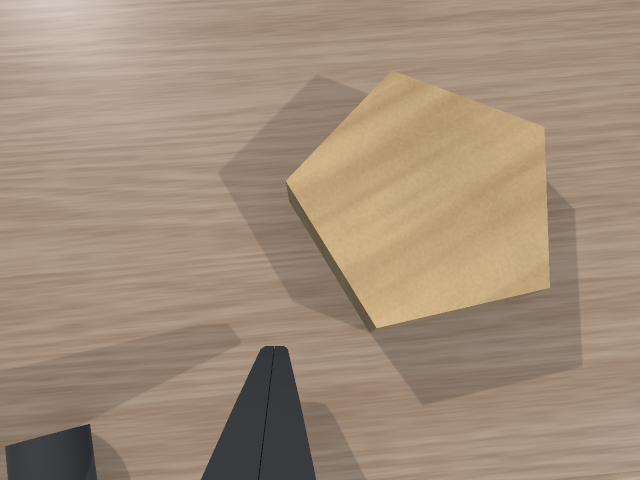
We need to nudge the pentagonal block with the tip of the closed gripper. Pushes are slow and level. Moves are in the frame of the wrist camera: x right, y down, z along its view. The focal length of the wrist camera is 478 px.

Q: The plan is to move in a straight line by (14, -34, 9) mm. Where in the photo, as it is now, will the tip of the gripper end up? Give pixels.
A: (334, 203)

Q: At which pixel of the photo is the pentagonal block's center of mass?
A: (422, 203)

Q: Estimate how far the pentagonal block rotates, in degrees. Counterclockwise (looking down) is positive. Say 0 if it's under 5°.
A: -16
